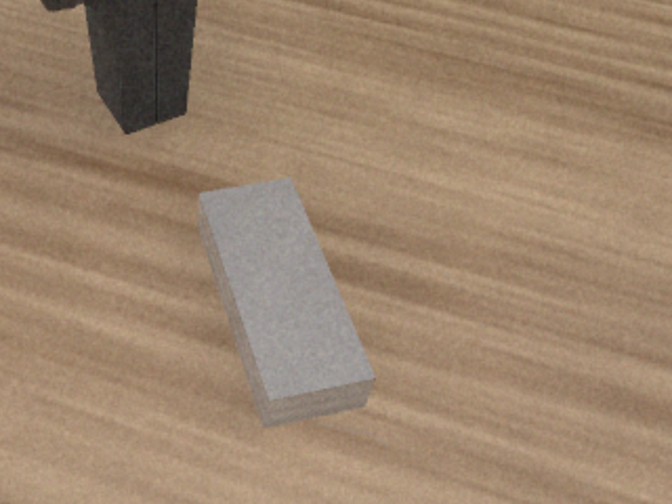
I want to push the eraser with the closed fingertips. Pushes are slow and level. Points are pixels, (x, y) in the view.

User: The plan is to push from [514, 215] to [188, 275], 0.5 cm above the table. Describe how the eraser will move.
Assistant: It slides, and turns counterclockwise by about 50° (seen from above).

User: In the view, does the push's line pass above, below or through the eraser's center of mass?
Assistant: Above it

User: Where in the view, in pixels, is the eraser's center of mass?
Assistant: [278, 295]

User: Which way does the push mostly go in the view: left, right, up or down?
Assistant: left
